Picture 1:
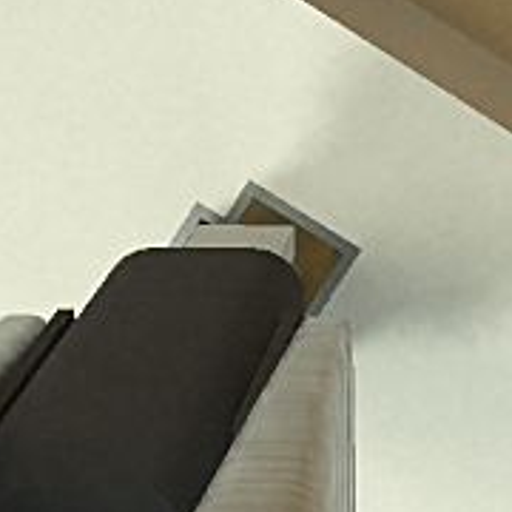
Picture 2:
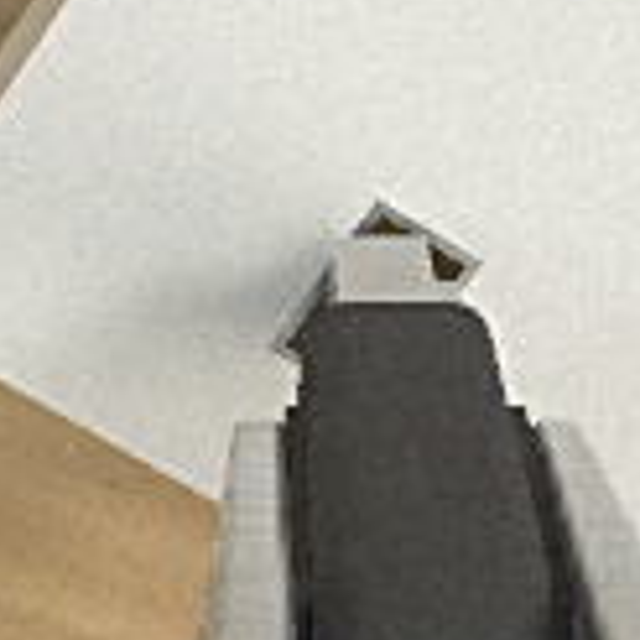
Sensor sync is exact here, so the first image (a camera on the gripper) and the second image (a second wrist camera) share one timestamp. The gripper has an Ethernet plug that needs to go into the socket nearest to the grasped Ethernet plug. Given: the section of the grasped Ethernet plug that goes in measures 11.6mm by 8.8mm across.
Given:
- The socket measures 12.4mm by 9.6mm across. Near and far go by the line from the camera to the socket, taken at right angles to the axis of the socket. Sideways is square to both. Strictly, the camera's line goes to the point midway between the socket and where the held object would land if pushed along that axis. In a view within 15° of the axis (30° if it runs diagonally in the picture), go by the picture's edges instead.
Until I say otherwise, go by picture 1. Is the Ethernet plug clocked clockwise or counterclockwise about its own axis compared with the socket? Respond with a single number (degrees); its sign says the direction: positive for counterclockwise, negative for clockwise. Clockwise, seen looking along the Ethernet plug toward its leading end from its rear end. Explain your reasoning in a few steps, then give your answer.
Across its leading end, its midline runs from (184,304) to (312,305)
Matched to the socket, that would run from (194,271) to (302,338)
So it's rolled about 33° counterclockwise
Answer: 33

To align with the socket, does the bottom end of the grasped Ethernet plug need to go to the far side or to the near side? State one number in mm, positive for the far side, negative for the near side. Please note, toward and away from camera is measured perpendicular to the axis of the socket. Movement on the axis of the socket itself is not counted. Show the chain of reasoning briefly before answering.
Picture 1: leading end at (248,305), socket at (252,296)
Picture 2: leading end at (377,310), socket at (375,305)
Let g be the gap along the axis, d the offset away from picture 1's camera, and s the offset to the right in picture 1
s ≈ 0.0 mm
In picture 1 it looks 0.7 mm out along the axis: 0.35 g + 0.94 d = 0.7
In picture 2 it looks 0.3 mm out along the axis: 0.47 g - 0.72 d - 0.51 s = 0.3
Solving: g = 1.1 mm, d = 0.3 mm
Answer: -0.3

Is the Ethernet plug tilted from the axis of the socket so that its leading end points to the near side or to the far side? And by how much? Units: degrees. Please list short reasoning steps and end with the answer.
If it were straight, the Ethernet plug would be seen about 21° from end-on
It's seen about 21° from end-on
Its rear end leans 21 - 21 = 0°
Answer: 0 degrees

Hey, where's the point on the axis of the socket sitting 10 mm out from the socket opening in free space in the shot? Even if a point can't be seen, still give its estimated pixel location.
(227,344)

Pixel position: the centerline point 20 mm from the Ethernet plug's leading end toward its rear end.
(194,411)

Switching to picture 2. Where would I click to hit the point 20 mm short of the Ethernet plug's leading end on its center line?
(398,465)

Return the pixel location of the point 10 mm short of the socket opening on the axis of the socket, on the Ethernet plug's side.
(384,377)

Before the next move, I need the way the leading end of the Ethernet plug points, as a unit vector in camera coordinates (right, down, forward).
[0.00, -0.30, 0.95]

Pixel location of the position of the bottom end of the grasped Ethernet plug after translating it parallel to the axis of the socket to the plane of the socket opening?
(376,302)

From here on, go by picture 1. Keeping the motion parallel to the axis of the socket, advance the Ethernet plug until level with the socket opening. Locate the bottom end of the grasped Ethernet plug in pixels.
(251,299)

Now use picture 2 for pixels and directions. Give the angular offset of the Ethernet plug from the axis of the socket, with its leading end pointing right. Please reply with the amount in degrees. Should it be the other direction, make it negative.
0
